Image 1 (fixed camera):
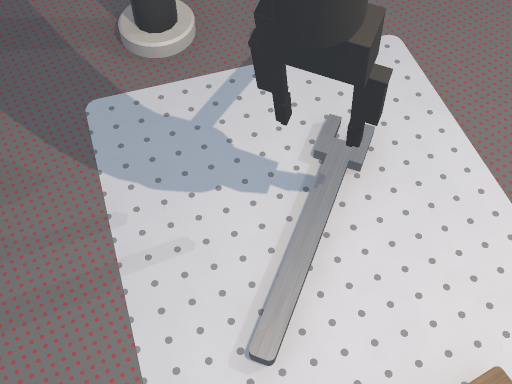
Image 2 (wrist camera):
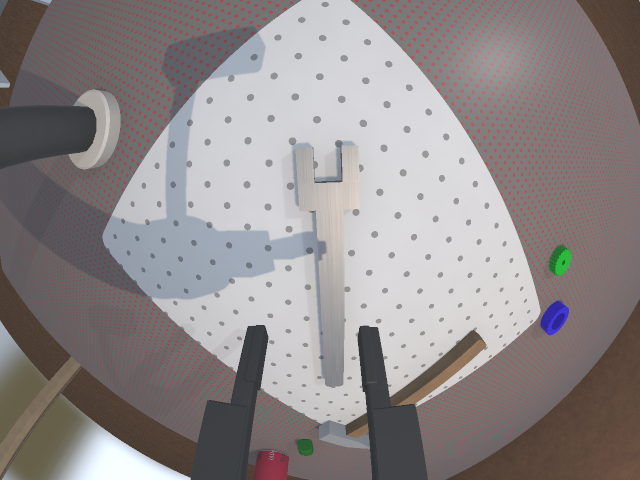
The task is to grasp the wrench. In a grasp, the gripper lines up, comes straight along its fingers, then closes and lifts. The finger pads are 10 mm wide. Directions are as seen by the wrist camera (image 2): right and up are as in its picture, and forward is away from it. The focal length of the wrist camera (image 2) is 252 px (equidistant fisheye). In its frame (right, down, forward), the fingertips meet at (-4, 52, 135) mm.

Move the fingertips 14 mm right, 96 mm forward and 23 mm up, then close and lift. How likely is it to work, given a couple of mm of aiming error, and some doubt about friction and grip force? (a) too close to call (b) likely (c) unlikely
b

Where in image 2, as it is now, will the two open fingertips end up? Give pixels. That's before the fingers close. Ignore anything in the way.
(302, 271) and (358, 271)

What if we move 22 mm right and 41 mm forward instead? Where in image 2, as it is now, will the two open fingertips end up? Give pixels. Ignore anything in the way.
(308, 312) and (379, 311)

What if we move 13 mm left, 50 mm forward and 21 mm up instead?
(262, 281) and (331, 282)

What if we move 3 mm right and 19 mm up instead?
(270, 299) and (364, 299)

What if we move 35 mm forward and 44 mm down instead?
(279, 367) and (349, 368)
